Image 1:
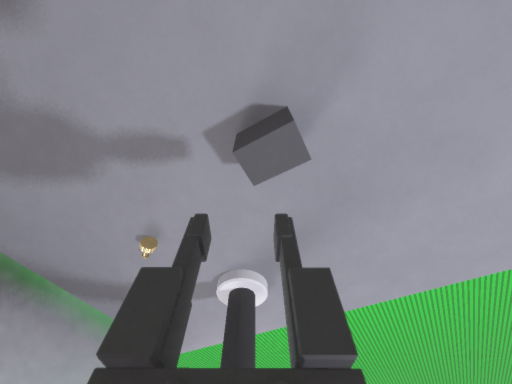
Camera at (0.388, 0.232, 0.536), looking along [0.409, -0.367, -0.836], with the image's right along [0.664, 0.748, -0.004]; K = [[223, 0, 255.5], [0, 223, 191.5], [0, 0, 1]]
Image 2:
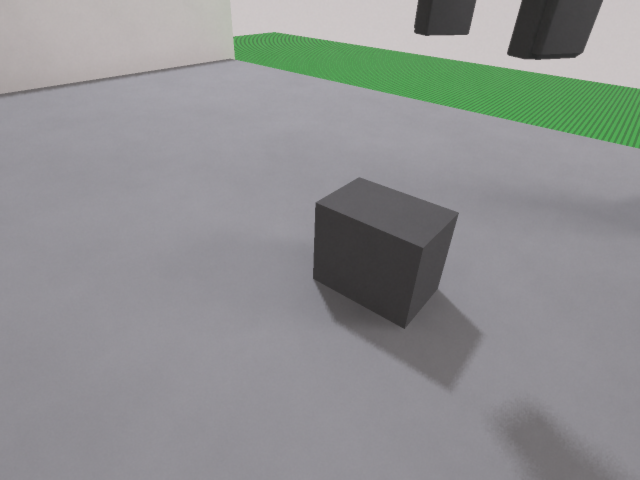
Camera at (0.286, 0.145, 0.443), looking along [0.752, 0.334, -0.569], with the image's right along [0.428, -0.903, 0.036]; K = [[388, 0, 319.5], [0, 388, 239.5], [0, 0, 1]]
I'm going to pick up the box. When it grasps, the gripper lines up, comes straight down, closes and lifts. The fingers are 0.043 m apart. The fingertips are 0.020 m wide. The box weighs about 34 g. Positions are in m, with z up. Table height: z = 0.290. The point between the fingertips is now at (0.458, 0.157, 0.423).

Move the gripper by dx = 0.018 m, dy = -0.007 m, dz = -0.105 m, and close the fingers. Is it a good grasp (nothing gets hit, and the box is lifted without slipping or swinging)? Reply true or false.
false

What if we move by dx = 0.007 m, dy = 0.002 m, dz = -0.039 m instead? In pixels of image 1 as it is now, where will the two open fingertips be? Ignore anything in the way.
(226, 197) and (278, 197)

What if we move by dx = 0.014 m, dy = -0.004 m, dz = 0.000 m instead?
(220, 240) and (281, 240)

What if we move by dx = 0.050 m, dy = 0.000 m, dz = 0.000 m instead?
(259, 263) and (315, 263)

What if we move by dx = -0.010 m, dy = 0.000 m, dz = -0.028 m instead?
(207, 194) and (263, 194)
